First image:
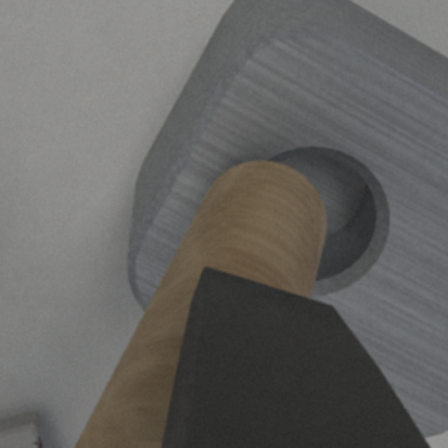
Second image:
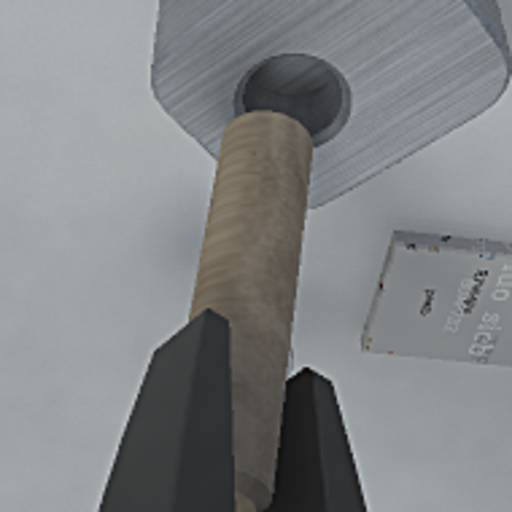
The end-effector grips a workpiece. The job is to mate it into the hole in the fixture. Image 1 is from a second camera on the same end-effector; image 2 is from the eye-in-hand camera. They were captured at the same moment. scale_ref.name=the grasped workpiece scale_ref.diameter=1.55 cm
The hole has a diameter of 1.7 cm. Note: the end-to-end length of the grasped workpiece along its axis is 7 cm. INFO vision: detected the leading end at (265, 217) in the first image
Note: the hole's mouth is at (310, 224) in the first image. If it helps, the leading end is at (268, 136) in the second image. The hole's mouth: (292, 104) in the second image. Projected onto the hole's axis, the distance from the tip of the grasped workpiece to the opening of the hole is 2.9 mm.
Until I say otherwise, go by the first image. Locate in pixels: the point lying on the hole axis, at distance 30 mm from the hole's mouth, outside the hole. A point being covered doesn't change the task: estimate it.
(330, 329)
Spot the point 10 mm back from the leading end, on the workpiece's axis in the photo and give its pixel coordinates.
(254, 245)
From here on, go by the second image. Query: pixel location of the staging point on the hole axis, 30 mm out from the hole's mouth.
(295, 222)
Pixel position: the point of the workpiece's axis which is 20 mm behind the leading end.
(255, 225)
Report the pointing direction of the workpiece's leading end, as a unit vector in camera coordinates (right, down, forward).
[0.11, -0.82, 0.57]
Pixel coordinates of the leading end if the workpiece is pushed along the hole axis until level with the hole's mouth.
(268, 126)
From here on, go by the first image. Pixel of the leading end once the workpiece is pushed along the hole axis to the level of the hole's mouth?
(264, 209)
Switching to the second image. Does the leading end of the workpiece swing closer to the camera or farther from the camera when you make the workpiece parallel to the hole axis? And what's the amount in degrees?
8° farther
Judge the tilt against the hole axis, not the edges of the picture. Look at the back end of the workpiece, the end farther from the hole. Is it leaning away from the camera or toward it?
Away
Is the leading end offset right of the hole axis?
No
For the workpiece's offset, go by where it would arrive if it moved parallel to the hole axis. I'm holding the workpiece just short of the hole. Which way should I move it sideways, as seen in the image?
Right.
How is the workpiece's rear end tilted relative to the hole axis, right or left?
Left
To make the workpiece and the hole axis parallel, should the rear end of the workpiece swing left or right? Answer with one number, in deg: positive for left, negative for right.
-6
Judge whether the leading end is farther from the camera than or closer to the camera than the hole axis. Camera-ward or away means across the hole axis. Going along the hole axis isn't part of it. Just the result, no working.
Farther
